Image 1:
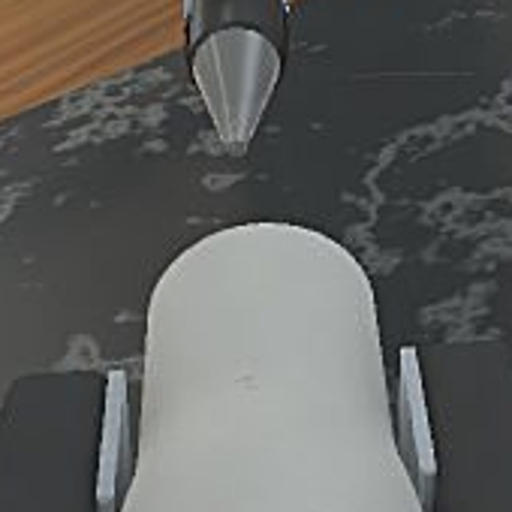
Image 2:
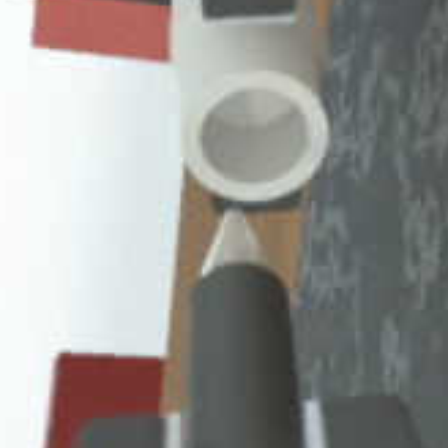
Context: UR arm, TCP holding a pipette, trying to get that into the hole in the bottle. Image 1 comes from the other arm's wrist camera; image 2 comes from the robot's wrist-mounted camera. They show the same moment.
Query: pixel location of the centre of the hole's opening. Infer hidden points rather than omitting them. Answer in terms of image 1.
(262, 318)
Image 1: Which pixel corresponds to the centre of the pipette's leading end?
(236, 148)
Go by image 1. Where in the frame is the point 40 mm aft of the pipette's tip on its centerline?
(237, 4)
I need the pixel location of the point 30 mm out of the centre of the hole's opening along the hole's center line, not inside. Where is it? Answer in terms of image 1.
(256, 168)
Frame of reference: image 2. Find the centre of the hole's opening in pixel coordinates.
(254, 136)
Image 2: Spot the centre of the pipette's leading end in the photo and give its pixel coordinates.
(234, 215)
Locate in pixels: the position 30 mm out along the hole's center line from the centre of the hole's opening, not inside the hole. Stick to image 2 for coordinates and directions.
(263, 234)
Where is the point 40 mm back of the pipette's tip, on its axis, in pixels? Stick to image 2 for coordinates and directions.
(243, 394)
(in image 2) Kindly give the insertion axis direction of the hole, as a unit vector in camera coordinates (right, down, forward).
[-0.13, -0.37, 0.92]
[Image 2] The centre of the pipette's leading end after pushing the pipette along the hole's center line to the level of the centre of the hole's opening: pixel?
(228, 125)
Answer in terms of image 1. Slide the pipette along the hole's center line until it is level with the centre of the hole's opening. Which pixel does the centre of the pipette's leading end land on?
(238, 288)
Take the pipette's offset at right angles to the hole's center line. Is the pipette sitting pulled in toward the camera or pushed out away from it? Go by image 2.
Pulled in toward the camera, 3 mm.
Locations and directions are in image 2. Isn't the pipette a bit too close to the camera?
Yes
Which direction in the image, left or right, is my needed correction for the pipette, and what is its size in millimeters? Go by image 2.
Right, 4 mm
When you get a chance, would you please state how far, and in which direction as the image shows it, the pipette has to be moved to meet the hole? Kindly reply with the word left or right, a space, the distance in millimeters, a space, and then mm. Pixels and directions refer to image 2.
right 4 mm
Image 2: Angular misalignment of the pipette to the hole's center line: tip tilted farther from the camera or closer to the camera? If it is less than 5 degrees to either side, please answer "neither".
neither
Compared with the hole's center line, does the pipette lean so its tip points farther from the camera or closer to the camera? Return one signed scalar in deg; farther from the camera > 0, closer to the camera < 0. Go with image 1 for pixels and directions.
0.2
